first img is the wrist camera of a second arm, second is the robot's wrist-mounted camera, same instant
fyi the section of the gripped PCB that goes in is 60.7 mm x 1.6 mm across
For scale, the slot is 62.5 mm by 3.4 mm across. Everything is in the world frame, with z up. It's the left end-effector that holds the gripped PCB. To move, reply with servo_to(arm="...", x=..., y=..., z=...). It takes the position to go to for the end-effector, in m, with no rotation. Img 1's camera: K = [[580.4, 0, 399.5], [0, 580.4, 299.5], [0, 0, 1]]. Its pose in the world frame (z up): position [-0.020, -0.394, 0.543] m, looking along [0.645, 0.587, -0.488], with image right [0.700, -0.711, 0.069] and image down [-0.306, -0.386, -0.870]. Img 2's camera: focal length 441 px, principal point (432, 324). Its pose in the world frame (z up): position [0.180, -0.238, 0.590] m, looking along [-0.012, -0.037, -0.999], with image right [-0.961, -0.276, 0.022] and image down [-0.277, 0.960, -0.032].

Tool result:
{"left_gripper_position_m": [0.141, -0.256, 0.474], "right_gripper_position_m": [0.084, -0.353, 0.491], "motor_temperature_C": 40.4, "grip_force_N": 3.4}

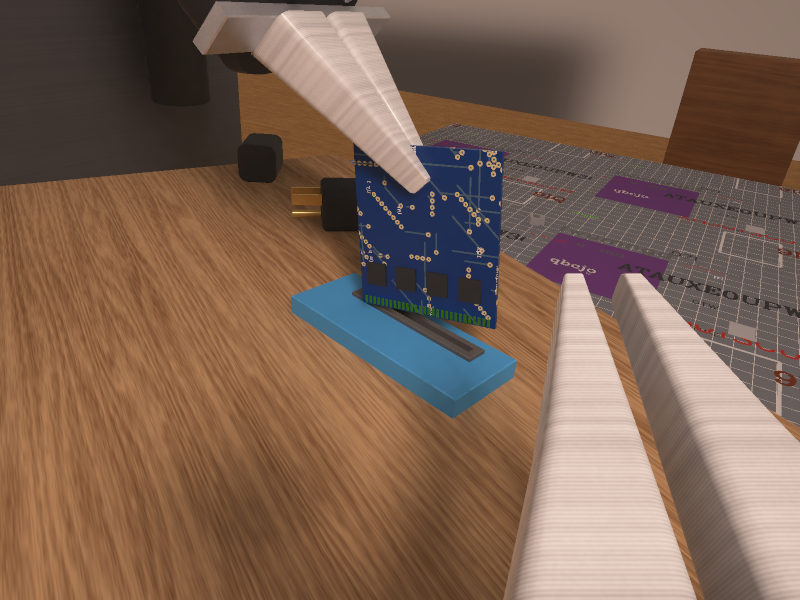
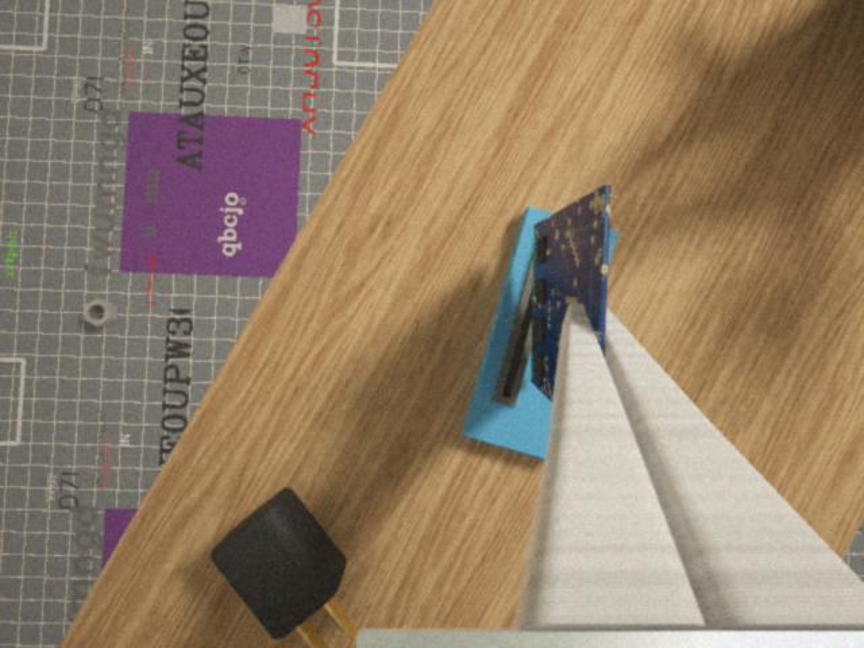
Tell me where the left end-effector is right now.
[0.141, -0.256, 0.474]
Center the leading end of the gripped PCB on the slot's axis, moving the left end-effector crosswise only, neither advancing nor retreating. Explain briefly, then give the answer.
Now at [0.141, -0.256, 0.474]
Move by [0.000, 0.006, 0.000]
x: 0.141 + 0.000 = 0.141
y: -0.256 + 0.006 = -0.250
z: 0.474 + 0.000 = 0.474
=> servo_to(arm="left", x=0.141, y=-0.250, z=0.474)
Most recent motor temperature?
40.4 C
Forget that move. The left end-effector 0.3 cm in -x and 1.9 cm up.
servo_to(arm="left", x=0.138, y=-0.256, z=0.493)
